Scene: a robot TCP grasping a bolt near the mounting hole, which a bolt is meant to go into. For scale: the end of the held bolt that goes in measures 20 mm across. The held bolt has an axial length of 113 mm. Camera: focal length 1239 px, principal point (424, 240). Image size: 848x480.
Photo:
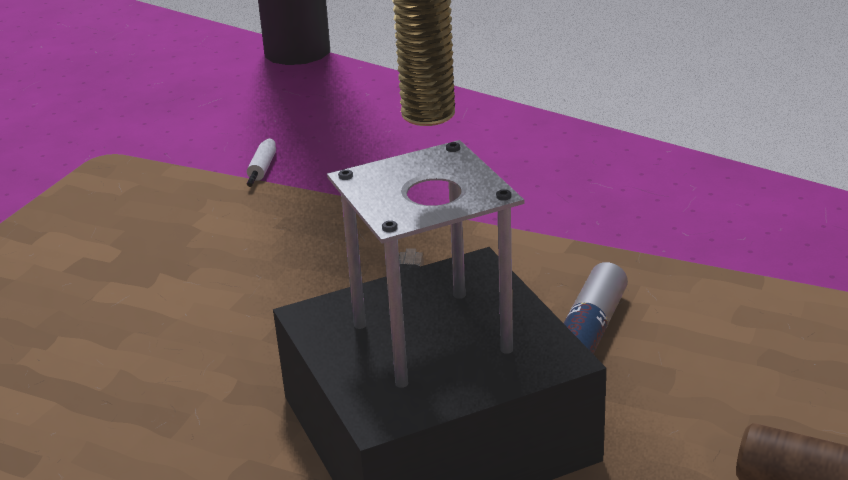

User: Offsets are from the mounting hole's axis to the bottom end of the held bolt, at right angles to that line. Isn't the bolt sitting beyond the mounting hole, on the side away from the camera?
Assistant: No
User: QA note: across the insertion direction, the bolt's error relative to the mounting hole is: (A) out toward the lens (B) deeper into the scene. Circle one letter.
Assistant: A
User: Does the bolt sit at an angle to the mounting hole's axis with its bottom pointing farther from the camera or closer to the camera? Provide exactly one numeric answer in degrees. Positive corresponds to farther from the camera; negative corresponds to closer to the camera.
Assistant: +2
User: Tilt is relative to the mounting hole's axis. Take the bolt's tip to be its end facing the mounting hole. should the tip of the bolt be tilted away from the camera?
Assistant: no
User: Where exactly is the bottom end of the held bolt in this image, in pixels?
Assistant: (428, 113)
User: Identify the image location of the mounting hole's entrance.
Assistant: (433, 189)
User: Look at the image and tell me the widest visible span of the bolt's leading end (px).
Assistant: 51
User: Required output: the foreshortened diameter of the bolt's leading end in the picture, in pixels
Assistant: 24
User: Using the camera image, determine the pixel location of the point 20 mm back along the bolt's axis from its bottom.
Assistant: (425, 62)
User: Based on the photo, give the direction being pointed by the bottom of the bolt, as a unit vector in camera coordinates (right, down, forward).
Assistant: [0.05, 0.83, 0.56]
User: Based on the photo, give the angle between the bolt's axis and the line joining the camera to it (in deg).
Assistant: 62
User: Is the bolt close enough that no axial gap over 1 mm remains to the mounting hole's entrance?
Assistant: No
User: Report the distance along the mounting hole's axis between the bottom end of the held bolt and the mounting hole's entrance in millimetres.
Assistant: 32.2 mm
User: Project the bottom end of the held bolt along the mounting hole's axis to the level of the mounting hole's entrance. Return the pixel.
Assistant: (432, 192)
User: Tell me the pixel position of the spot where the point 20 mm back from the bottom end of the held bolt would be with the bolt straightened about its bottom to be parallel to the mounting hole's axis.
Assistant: (425, 61)
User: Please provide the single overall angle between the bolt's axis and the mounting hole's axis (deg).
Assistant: 2
